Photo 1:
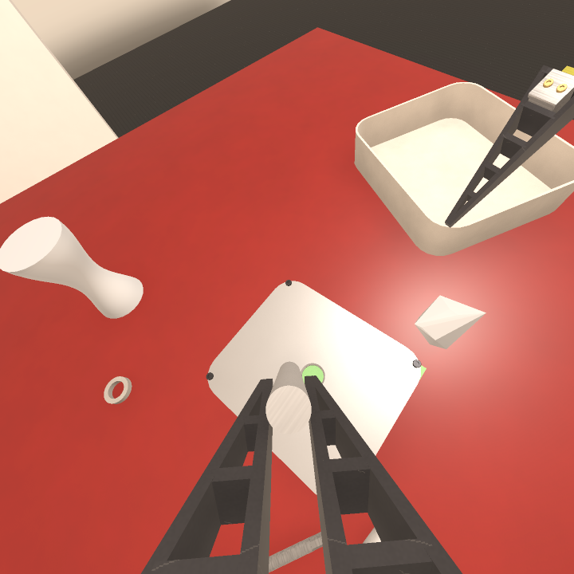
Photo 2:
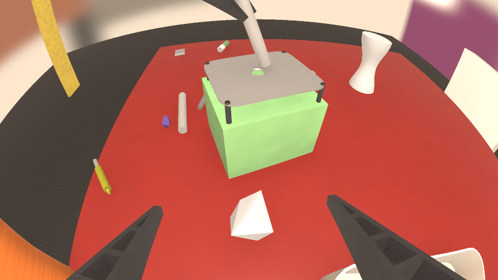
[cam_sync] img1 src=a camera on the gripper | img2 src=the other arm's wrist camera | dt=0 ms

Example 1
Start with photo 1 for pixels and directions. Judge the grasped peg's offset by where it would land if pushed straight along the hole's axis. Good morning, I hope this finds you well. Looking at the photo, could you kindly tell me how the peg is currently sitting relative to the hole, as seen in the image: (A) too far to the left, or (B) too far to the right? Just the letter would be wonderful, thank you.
A
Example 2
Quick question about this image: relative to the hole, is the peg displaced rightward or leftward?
It's displaced leftward.
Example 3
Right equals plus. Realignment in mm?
13.2 mm
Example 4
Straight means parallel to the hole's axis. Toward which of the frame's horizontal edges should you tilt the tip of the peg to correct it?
Toward the bottom edge
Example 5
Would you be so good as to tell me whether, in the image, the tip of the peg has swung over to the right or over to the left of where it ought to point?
It has swung 10° over to the left.
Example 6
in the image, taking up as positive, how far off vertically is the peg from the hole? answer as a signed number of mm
+1.7 mm
